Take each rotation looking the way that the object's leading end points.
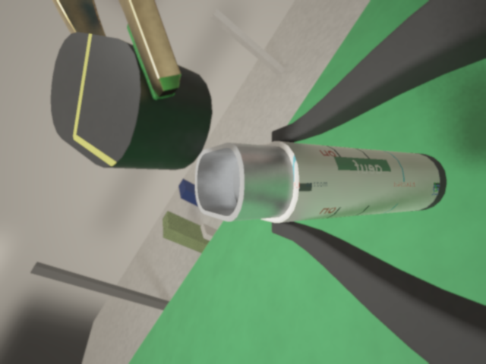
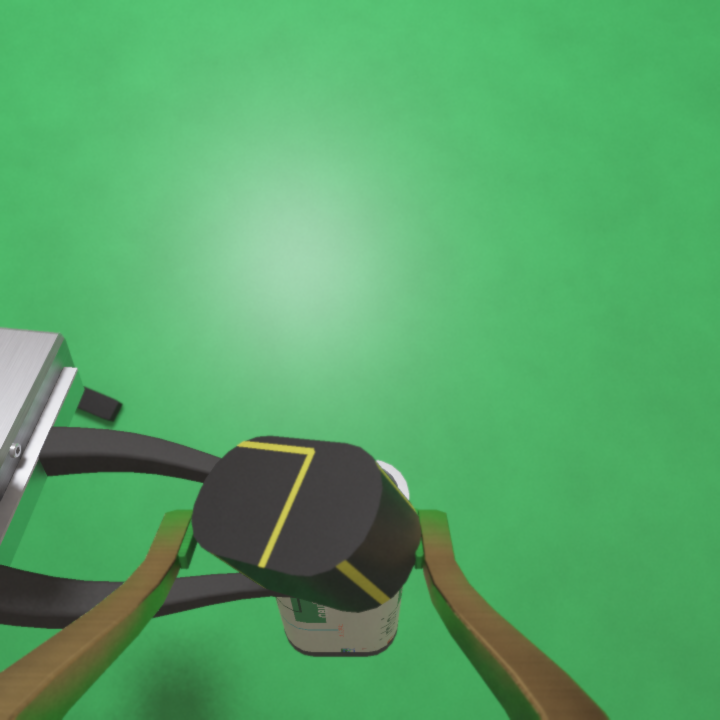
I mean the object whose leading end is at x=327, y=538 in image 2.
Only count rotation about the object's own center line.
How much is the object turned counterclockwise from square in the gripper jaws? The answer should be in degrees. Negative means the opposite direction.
-22.1
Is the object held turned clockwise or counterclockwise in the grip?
Clockwise
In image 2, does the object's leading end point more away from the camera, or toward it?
Away
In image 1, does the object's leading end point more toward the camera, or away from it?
Away
